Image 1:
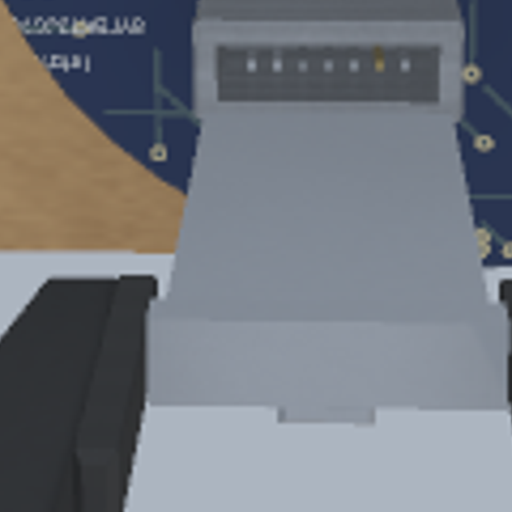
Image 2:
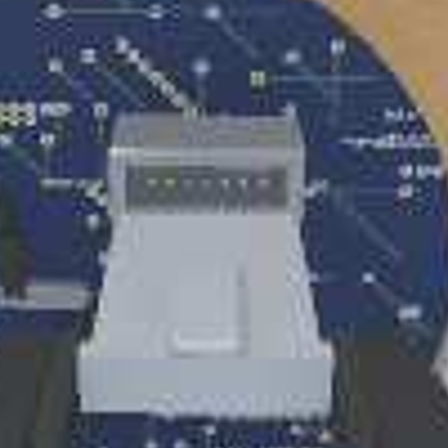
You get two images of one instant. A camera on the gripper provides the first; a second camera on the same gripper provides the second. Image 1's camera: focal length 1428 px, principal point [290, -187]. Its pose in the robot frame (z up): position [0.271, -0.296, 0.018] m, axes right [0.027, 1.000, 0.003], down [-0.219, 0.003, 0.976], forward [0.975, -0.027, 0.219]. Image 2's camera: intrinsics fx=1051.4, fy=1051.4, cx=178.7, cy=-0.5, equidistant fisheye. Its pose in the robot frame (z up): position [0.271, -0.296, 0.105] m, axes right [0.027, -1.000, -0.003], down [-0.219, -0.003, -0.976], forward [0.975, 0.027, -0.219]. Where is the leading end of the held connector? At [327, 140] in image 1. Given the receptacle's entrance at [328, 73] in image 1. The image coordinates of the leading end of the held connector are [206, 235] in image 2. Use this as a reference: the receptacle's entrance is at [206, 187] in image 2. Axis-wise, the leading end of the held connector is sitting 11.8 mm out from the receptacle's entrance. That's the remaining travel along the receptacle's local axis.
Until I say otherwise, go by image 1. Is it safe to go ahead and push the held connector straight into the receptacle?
Yes. It's lined up and straight, so guide it straight in.
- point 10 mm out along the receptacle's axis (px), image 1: [327, 129]
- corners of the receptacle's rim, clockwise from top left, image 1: [215, 43], [440, 45], [439, 102], [216, 101]
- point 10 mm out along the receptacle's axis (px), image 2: [206, 227]
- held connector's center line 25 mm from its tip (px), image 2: [205, 377]
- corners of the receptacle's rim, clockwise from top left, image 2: [125, 166], [288, 166], [287, 208], [125, 207]
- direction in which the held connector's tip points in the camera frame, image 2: [0.03, -0.22, 0.98]
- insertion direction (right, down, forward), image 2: [0.03, -0.22, 0.98]
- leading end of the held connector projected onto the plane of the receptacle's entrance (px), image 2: [206, 187]
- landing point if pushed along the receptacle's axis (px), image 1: [328, 73]
